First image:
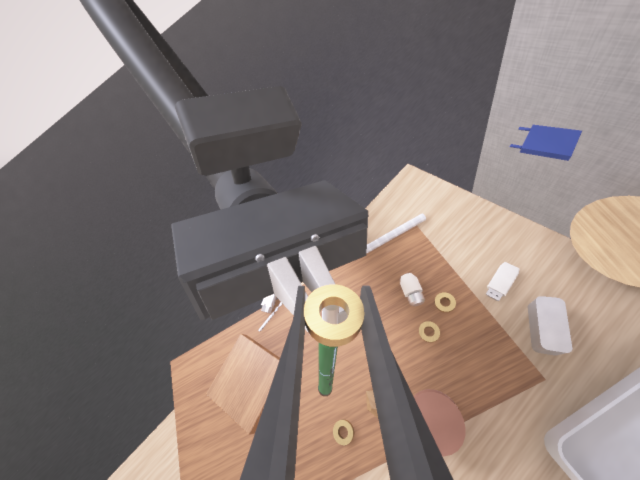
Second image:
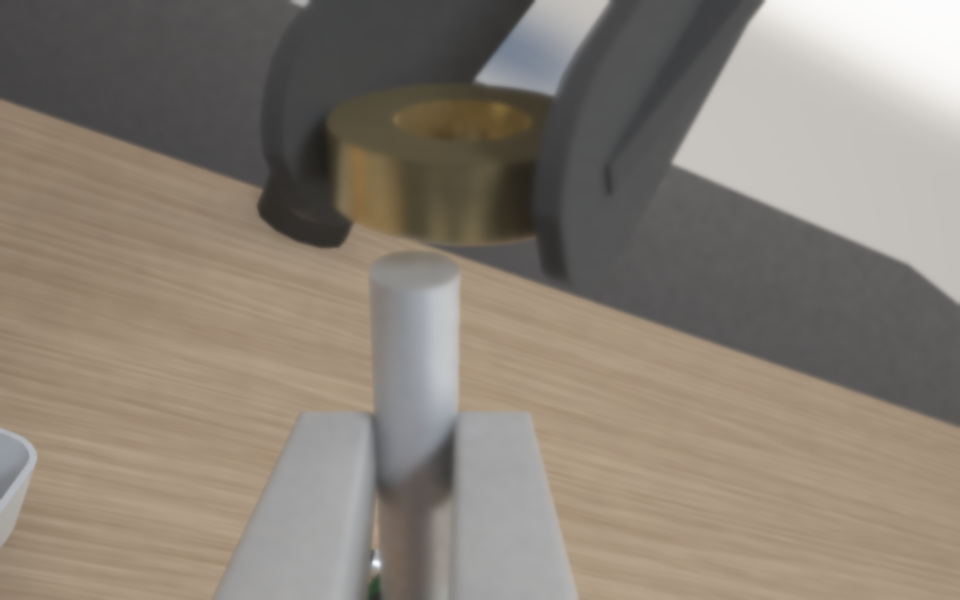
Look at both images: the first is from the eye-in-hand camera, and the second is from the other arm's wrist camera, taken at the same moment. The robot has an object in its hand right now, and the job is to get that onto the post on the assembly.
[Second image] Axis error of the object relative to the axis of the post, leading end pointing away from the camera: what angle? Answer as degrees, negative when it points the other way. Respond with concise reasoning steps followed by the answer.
Leading end at x=461, y=192
10 mm back along its center line: x=463, y=79
If it were straight, that would be at x=463, y=79
The difference has a component of 0.0 px closer to the camera
At about 3.17 px/mm, that's 0.0 / 3.17 = 0.0 mm
Its back end leans asin(0.0 / 10) = 0° that way
So: 0
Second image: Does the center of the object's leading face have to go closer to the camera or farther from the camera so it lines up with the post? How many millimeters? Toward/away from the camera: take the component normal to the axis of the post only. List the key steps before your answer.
The second image: leading end at x=461, y=192, post at x=414, y=269
The first image: leading end at x=333, y=318, post at x=331, y=302
Let g be the gap along the axis, d the offset away from the second image's camera, and s the offset to the right in the second image
s ≈ 4.0 mm
In the second image it looks 6.7 mm out along the axis: 0.9 g + 0.44 d - 0.01 s = 6.7
In the first image it looks -5.8 mm out along the axis: 0.5 g - 0.71 d - 0.5 s = -5.8
Solving: g = 3.6 mm, d = 7.9 mm
So: Closer, 7.9 mm
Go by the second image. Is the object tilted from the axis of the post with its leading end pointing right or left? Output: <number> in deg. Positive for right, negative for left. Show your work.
Leading end at x=461, y=192
10 mm back along its center line: x=463, y=79
If it were straight, that would be at x=463, y=79
The difference has a component of 0.0 px right
At about 12.12 px/mm, that's 0.0 / 12.12 = 0.0 mm
Its back end leans asin(0.0 / 10) = 0° that way
So: 0
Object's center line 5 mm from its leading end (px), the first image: x=333, y=311
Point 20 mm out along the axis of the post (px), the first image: x=332, y=275
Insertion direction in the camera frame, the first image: [0.00, 0.68, 0.73]
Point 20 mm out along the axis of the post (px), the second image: x=411, y=19
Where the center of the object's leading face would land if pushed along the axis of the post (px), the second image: x=461, y=231
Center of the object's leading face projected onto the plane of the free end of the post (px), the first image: x=333, y=322
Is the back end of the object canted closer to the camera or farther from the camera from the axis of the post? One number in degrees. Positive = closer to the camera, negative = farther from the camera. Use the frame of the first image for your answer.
0
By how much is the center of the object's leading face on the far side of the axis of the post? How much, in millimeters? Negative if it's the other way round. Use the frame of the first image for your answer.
-8.8
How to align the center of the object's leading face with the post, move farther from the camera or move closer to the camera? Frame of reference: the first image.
Farther
